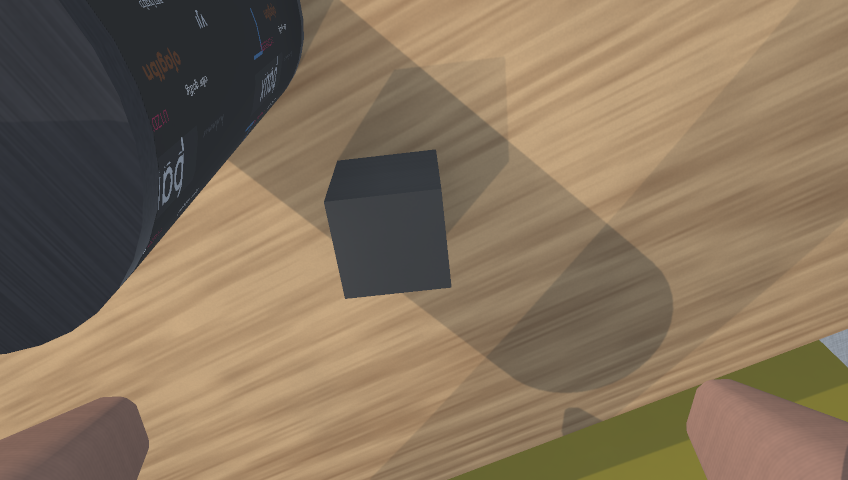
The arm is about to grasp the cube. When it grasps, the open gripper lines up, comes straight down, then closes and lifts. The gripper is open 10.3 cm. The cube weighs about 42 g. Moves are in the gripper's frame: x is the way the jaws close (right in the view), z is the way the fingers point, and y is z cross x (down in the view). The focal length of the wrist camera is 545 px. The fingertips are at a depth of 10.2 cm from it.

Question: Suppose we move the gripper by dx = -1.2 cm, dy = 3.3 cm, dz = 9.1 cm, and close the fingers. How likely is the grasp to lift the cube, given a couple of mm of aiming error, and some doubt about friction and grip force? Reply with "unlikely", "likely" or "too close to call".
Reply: too close to call

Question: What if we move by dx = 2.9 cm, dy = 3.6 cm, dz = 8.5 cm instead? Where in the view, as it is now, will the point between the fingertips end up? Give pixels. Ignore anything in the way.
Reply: (499, 304)

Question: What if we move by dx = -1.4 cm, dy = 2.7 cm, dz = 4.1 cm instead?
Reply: (366, 373)

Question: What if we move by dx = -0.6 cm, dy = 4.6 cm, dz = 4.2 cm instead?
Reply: (399, 420)

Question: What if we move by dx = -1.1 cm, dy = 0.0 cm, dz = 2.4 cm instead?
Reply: (366, 336)

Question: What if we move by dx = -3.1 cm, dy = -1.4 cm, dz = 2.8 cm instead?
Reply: (276, 274)
